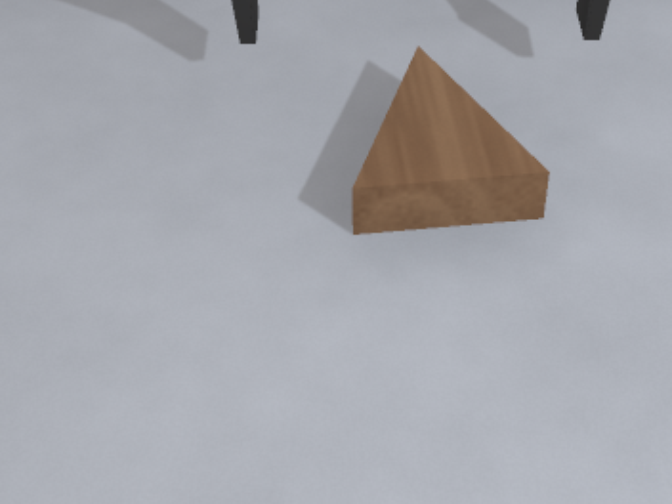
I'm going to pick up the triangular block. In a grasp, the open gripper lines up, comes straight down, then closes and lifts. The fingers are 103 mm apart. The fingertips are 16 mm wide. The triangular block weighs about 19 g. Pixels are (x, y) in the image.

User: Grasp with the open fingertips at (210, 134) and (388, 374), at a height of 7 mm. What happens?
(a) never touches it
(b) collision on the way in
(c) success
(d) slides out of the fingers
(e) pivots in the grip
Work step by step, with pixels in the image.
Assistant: Way in: clear.
Between the pads: nothing. They close 11 mm to the side of it.
Answer: a
